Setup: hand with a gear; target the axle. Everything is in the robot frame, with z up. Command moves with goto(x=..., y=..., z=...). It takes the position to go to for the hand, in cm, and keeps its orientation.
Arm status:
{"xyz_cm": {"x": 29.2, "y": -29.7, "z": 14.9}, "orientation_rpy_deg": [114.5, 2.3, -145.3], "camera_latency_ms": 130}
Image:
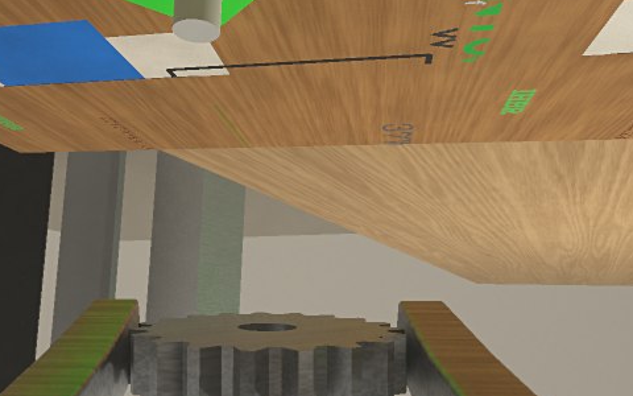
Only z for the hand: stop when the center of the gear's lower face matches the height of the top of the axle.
goto(x=29.2, y=-29.7, z=8.6)

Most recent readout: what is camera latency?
130 ms

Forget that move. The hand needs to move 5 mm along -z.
goto(x=29.2, y=-29.7, z=14.4)
